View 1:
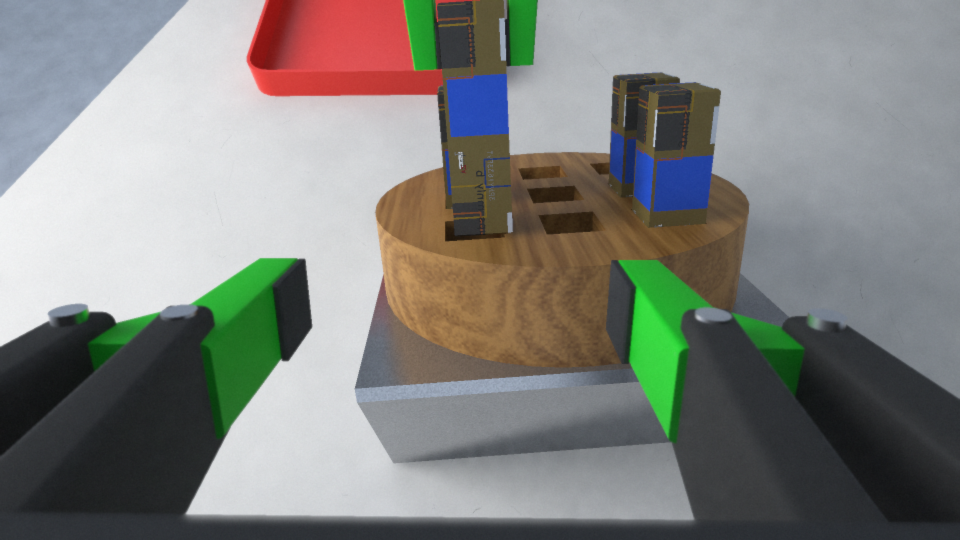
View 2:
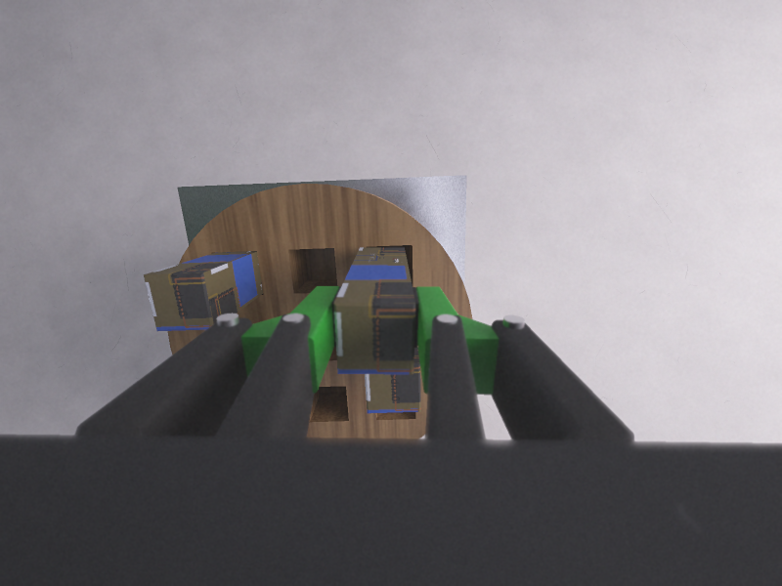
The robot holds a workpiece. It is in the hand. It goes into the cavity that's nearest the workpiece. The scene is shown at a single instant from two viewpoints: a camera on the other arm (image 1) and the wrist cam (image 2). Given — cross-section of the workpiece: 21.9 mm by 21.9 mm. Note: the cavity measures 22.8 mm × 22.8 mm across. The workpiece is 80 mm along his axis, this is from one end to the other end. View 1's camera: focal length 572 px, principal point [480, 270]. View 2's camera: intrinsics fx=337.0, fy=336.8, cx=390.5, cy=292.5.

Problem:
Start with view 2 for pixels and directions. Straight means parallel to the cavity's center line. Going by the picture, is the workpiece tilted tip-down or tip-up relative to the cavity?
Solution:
tip-up
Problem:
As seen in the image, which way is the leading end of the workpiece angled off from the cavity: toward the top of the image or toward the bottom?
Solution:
top
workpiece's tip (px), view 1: [483, 226]
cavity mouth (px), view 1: [473, 229]
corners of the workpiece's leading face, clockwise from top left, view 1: [458, 220], [508, 217], [510, 233], [456, 236]
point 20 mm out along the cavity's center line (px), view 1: [470, 179]
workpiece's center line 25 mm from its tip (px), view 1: [479, 163]
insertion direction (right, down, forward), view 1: [0.05, 0.91, 0.41]
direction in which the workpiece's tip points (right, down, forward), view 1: [0.06, 0.93, 0.37]
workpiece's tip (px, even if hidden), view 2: [382, 269]
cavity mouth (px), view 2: [390, 268]
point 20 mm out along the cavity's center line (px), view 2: [389, 277]
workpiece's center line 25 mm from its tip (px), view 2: [380, 283]
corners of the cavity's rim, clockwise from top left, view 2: [366, 246], [412, 245], [413, 289], [368, 291]
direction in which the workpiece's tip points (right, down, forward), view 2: [0.00, -0.31, 0.95]
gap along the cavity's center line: 0.7 mm
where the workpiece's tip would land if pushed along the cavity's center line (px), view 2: [382, 268]
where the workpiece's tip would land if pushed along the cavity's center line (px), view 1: [483, 228]
